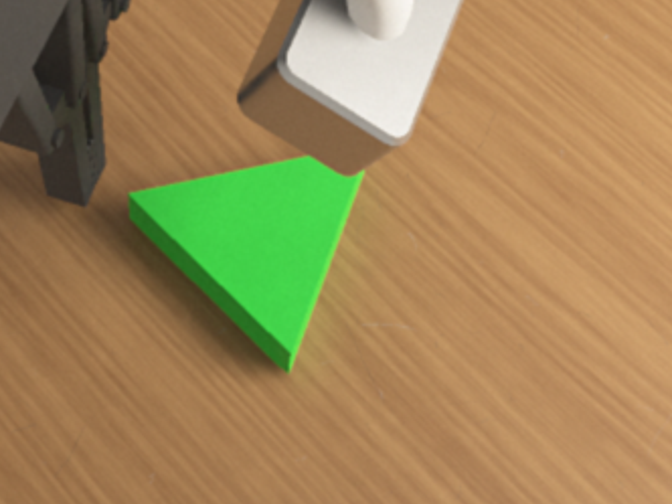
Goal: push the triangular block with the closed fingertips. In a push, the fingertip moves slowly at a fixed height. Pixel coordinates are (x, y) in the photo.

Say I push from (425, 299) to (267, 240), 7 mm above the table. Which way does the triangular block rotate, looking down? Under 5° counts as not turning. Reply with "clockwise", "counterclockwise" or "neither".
neither
